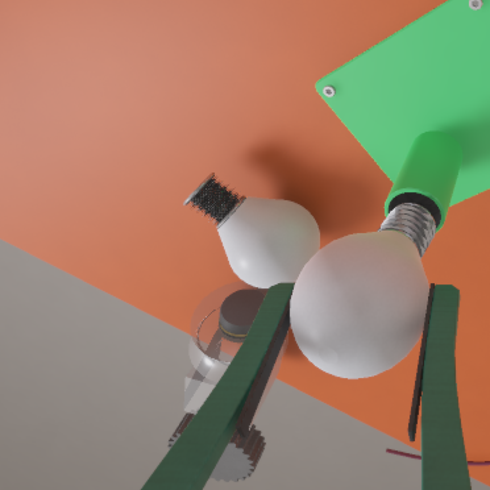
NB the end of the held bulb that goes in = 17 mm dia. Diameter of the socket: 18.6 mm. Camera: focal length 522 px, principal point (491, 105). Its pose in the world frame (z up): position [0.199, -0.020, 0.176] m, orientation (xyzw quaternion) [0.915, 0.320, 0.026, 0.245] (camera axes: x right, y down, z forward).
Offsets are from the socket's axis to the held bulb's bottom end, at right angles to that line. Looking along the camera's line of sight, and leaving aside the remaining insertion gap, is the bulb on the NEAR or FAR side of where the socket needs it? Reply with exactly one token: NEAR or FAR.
FAR
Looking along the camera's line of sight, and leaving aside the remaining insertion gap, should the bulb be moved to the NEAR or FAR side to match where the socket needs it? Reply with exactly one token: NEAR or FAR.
NEAR
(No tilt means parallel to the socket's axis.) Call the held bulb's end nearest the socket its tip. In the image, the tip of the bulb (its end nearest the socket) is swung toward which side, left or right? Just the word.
right
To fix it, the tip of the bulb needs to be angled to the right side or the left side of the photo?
It needs to be angled to the left side.
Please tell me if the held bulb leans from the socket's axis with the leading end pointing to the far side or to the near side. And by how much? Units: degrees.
far side, 4 degrees
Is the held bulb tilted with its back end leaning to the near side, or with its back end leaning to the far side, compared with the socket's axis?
near side
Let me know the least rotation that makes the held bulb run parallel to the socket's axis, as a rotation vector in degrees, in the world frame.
[1, 9, 0]
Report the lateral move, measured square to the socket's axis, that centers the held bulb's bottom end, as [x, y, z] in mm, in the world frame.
[-1.1, 1.4, 0.0]
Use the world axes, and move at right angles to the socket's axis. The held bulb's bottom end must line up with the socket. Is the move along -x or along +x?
-x
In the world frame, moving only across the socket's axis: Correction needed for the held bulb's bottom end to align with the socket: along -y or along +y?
+y
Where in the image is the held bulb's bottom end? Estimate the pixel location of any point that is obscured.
(413, 223)
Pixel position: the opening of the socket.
(414, 213)
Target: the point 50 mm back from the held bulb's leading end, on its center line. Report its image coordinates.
(341, 334)
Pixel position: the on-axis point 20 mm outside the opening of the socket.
(399, 256)
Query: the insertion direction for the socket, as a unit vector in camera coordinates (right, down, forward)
[0.11, -0.47, 0.88]
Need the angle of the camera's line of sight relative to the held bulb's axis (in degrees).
40 degrees
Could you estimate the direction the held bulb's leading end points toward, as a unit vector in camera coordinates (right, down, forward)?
[0.22, -0.36, 0.91]
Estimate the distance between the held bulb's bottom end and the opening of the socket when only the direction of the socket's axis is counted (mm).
2.6 mm
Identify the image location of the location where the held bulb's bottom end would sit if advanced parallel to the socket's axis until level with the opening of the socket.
(415, 218)
